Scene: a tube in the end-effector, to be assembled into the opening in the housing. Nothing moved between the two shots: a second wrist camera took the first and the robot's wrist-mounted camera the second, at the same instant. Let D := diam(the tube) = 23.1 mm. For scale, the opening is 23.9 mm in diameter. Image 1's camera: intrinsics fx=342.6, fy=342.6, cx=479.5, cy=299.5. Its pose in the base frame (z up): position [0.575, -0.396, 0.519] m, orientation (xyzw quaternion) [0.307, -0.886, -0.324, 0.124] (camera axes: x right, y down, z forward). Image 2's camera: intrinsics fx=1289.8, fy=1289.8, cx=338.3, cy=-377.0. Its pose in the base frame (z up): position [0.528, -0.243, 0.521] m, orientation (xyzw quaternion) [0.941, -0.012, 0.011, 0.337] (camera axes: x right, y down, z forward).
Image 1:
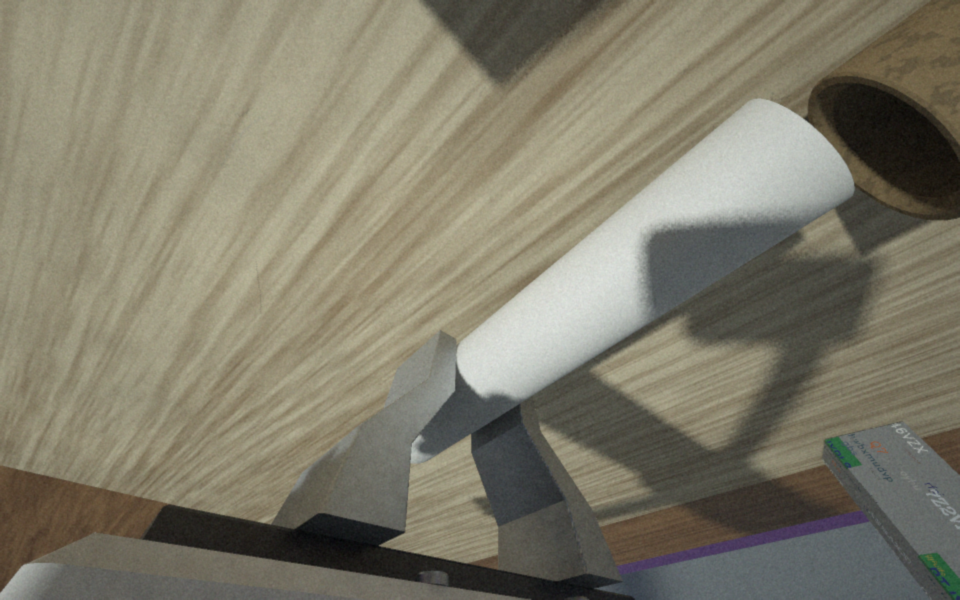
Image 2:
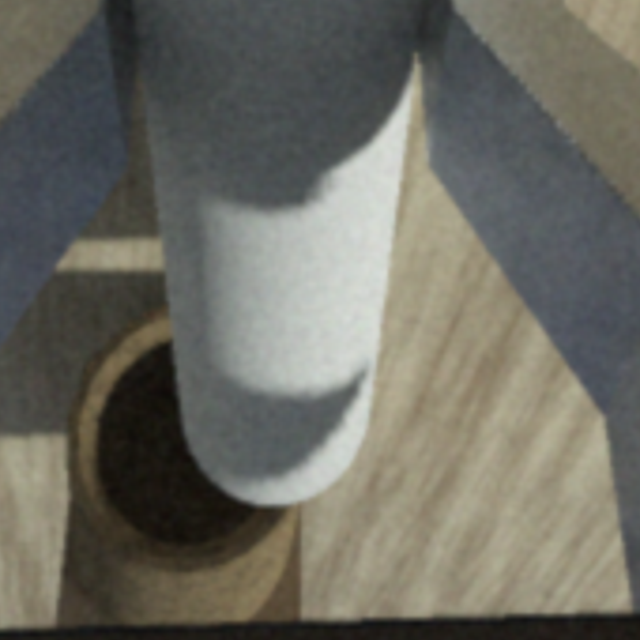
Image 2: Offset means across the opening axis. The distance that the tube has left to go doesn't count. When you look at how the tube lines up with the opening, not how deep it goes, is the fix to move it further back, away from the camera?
No

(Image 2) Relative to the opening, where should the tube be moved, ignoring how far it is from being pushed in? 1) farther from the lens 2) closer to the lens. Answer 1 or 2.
2

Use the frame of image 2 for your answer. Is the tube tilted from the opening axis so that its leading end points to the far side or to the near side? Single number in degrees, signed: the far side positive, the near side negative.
1

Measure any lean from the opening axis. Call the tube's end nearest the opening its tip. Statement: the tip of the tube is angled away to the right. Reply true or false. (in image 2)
true

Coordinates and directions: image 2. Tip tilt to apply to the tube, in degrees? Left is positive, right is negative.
+4°

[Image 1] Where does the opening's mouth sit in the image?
[876, 150]

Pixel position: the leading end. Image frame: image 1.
[794, 150]

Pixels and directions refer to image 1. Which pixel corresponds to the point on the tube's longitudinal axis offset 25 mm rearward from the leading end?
[662, 245]

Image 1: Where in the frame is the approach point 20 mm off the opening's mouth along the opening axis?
[753, 224]

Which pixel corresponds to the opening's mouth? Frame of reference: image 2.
[190, 428]

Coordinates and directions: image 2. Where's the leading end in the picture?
[276, 395]

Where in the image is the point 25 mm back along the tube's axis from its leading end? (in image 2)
[276, 309]

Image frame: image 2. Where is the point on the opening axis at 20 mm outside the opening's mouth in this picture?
[195, 363]

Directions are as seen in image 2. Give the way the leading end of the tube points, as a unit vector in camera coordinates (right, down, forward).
[-0.03, 0.77, 0.64]

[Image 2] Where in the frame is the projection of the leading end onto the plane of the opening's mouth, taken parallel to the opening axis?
[270, 426]

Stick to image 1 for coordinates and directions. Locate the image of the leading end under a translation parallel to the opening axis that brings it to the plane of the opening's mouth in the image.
[865, 103]

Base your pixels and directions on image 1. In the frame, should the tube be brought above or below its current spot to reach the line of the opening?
Below
